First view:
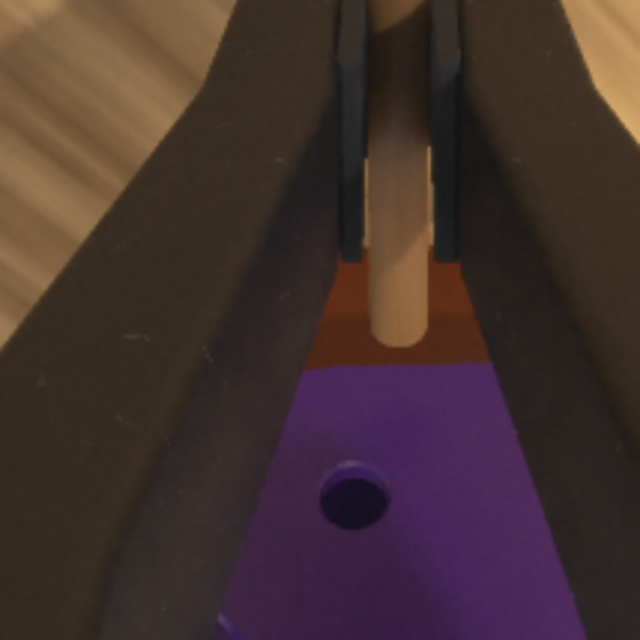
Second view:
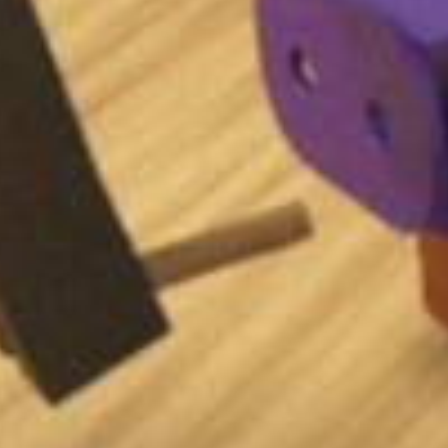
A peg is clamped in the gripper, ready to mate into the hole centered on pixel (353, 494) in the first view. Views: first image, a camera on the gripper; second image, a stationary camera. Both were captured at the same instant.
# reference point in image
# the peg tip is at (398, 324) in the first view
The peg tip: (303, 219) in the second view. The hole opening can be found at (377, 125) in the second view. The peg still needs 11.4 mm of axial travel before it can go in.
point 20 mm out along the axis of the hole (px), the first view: (350, 383)
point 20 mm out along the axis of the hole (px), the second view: (256, 160)
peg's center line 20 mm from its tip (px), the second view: (182, 261)
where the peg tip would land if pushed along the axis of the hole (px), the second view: (371, 198)
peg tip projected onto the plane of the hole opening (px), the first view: (399, 385)
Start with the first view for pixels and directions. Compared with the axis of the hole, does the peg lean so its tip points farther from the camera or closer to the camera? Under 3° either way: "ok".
ok
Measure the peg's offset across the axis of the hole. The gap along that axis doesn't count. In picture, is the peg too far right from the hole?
Yes
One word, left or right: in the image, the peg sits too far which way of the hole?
right
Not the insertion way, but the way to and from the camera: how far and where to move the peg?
14.0 mm closer to the camera
